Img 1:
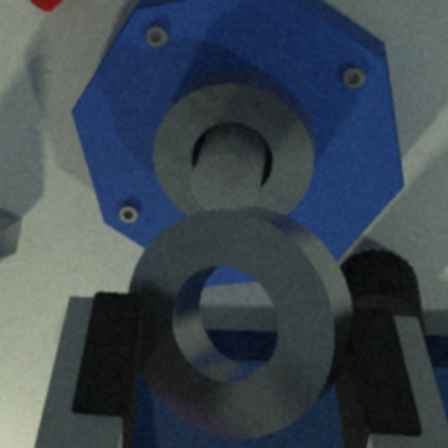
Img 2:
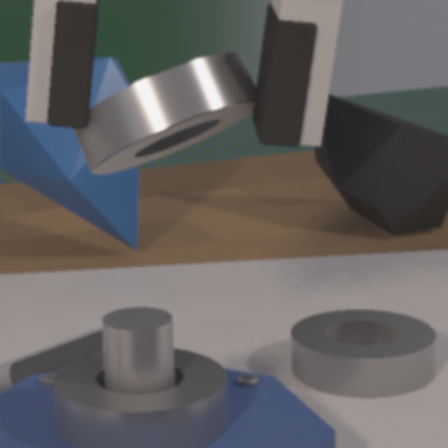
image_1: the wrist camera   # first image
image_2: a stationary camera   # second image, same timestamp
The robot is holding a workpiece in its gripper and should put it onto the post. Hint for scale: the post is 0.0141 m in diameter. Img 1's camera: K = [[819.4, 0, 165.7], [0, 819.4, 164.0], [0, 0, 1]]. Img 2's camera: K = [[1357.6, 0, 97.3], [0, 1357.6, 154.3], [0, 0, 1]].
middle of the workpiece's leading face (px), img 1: (248, 312)
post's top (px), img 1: (224, 185)
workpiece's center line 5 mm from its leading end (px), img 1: (236, 318)
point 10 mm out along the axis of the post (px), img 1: (218, 208)
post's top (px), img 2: (137, 318)
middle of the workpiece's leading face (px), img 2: (177, 138)
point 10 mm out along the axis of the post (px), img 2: (135, 270)
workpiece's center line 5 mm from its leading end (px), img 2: (167, 114)
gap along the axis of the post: 37 mm
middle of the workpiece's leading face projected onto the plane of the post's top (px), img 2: (183, 323)
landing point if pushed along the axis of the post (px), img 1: (266, 208)
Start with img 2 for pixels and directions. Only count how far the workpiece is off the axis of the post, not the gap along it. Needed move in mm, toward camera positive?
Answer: -4 mm
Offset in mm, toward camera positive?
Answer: 4 mm
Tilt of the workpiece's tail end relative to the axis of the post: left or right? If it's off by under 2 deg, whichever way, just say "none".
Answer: left
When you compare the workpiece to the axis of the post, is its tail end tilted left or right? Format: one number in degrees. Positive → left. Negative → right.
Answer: 20
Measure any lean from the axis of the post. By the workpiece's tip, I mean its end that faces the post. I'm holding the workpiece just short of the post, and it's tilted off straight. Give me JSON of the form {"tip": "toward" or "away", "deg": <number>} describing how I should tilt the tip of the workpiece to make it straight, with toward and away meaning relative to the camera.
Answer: {"tip": "away", "deg": 20}
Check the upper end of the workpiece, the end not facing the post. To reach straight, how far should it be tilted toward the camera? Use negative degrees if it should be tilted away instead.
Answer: 20°
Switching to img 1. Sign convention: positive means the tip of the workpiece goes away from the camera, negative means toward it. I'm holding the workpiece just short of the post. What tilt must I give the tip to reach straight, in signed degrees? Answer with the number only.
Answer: -19
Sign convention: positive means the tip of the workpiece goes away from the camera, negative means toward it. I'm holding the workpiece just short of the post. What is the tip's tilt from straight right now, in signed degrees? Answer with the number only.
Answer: 19
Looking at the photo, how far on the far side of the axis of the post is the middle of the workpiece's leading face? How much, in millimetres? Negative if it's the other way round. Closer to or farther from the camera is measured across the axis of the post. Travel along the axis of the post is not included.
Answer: 3
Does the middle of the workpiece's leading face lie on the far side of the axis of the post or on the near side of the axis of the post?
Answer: far side
